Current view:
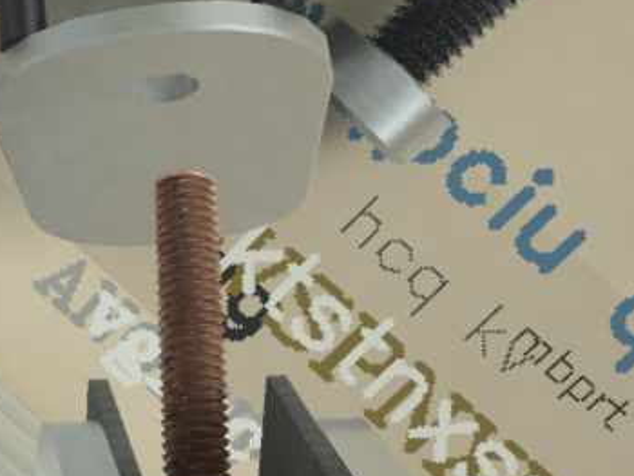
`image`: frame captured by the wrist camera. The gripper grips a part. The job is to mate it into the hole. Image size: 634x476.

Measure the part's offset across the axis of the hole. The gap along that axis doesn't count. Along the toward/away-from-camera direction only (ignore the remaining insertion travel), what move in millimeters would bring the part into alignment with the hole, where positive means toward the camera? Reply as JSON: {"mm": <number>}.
{"mm": -2.5}

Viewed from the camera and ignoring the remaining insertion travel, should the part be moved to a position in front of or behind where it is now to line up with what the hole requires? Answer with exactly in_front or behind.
behind

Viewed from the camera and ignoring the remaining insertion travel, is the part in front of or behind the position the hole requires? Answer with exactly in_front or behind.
in_front

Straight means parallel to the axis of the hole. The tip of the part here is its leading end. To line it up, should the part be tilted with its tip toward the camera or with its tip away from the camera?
Tilt it 3.9° with its tip toward the camera.

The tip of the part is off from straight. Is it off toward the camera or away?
away

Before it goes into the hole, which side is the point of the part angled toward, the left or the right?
It's angled toward the right.

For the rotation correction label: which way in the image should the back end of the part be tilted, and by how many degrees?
Right, 4.5°

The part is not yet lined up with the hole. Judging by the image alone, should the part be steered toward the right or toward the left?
Toward the left

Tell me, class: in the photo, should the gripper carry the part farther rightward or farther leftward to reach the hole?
It should carry it farther leftward.

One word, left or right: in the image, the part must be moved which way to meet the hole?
left
